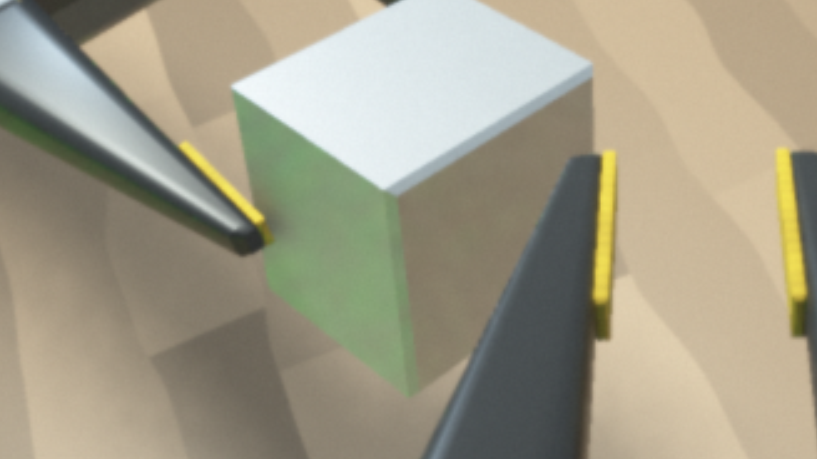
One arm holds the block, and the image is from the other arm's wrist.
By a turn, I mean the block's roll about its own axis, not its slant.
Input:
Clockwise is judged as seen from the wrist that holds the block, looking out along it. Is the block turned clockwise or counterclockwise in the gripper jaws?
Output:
Counterclockwise
